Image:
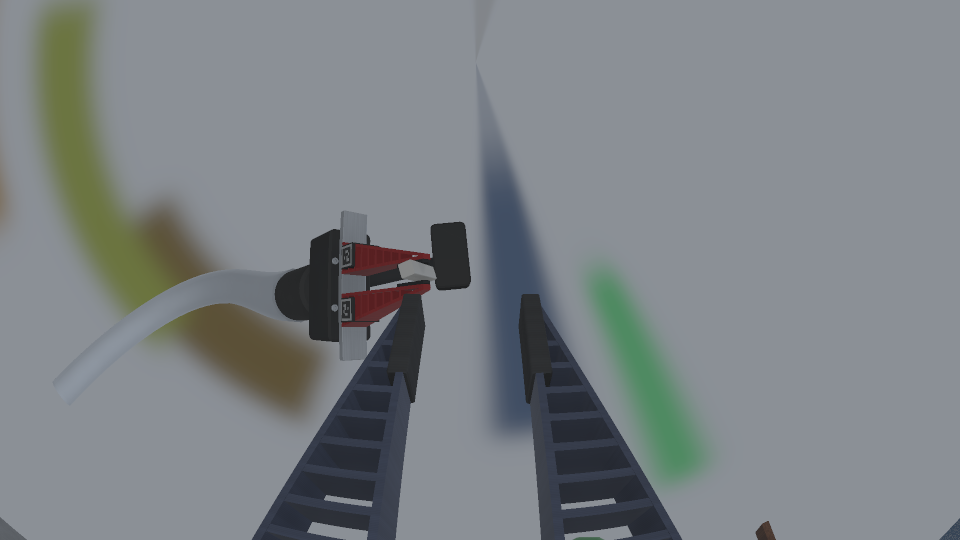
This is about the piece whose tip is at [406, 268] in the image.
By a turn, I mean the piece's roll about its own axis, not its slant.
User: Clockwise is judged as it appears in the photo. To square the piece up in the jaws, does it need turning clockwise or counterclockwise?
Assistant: clockwise
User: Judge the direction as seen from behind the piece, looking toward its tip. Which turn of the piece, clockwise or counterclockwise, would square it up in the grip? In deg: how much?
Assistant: 17° counterclockwise
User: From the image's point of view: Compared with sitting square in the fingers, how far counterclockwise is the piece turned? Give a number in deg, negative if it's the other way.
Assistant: +17
